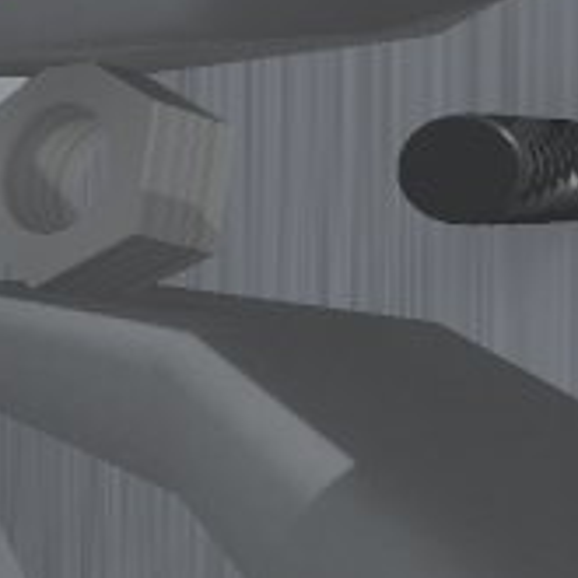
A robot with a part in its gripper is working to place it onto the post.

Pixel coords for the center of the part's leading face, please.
(131, 190)

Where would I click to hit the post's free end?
(455, 169)

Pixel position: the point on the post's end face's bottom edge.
(454, 223)

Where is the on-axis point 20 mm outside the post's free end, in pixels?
(303, 166)

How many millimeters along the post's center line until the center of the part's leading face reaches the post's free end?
33.4 mm

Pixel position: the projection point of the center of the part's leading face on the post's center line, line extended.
(183, 164)

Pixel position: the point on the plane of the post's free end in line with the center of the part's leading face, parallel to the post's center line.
(398, 191)

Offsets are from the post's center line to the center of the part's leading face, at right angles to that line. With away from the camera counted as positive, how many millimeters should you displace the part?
-4.5 mm

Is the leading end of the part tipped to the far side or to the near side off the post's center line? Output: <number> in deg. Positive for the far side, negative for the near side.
0

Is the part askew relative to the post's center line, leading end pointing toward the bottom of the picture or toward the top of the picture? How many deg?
Down, 11°

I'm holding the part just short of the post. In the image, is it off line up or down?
down
